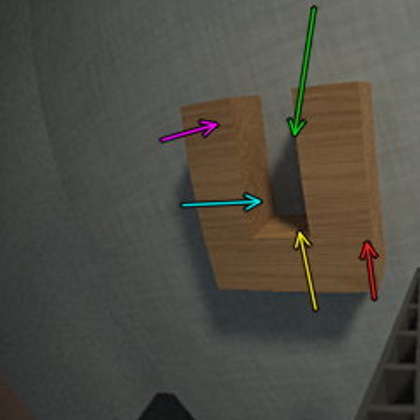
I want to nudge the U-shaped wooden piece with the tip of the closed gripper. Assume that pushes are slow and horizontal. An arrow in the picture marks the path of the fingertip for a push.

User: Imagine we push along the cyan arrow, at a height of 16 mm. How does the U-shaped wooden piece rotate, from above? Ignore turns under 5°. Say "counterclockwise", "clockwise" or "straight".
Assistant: straight
